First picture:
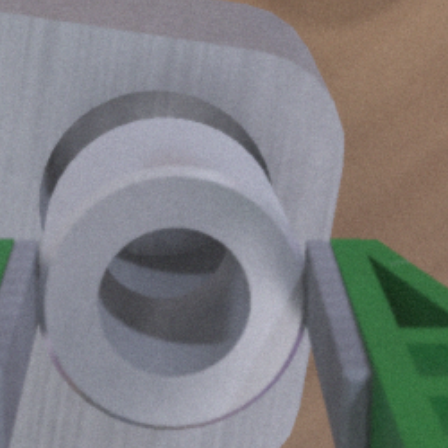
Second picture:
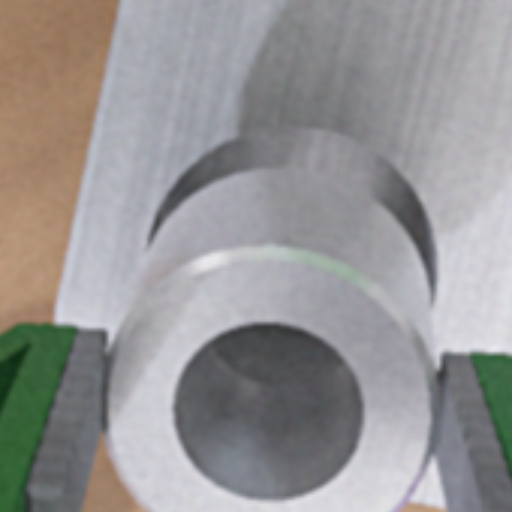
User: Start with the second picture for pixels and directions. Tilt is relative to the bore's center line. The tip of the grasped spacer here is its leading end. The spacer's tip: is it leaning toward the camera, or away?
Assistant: toward
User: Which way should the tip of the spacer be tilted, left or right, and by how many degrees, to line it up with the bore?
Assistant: Left, 3 degrees
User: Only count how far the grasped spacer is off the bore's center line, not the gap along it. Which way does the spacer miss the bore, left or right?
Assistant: left
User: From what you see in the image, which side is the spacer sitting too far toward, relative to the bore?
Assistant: The left
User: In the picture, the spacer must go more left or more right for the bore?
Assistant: More right
